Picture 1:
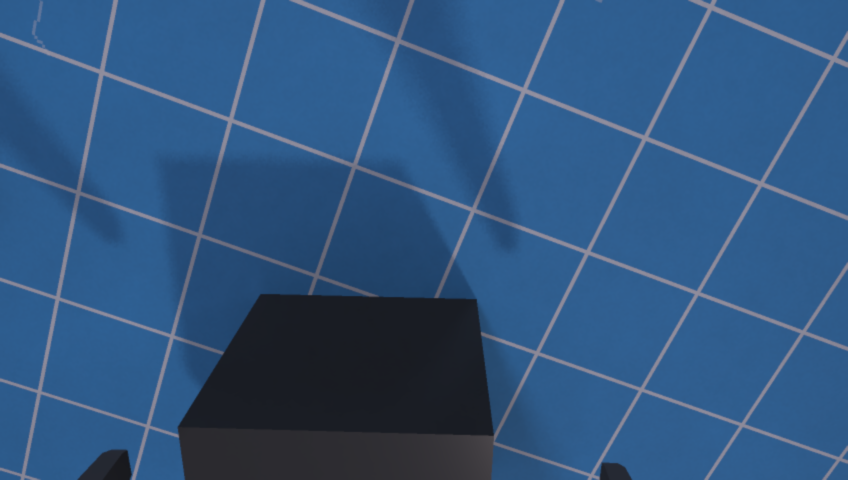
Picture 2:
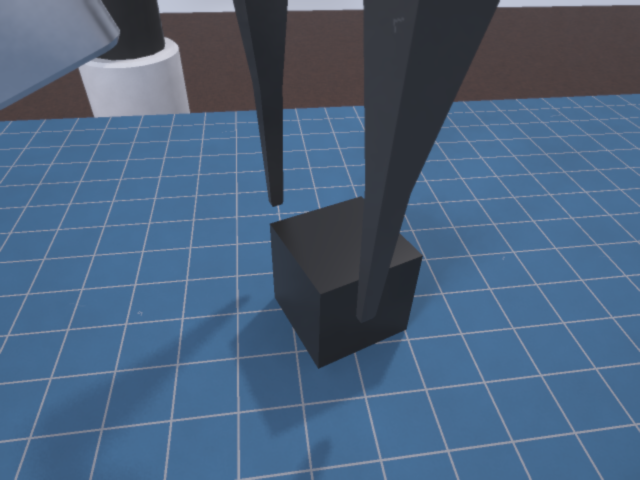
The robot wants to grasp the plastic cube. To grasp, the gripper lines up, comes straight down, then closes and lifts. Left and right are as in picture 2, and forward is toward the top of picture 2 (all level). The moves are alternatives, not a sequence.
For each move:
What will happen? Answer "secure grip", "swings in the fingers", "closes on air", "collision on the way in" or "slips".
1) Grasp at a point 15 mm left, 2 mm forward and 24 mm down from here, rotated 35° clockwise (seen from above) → slips
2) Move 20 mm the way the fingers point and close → secure grip
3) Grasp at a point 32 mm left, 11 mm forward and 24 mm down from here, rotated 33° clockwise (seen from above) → closes on air
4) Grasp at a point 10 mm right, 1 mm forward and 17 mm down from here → secure grip
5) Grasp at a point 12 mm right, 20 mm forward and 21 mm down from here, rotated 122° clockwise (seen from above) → slips
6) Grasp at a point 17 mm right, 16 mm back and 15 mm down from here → collision on the way in
